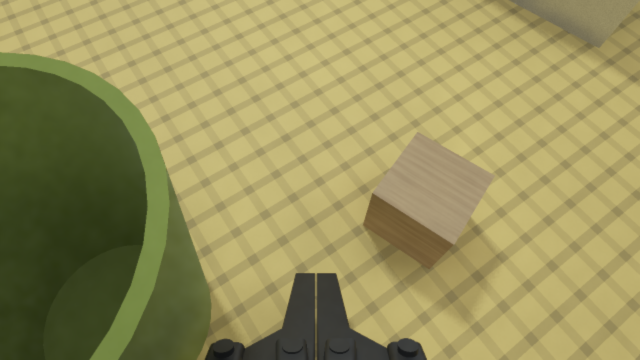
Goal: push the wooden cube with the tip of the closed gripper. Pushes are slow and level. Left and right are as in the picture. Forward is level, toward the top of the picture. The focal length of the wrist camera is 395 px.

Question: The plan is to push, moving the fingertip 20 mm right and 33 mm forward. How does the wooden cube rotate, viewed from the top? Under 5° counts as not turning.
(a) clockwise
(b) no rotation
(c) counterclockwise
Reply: a

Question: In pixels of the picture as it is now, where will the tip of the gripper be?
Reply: [371, 202]

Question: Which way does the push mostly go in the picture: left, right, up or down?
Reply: up

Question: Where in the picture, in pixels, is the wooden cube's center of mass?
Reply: [423, 202]

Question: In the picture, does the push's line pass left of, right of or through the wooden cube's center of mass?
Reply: Left of it

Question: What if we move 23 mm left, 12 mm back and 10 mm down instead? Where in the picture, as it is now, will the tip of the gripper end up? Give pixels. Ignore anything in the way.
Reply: [245, 338]

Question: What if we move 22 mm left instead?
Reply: [246, 296]

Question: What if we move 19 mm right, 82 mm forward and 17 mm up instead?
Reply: [368, 64]

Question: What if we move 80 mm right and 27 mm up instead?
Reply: [622, 276]
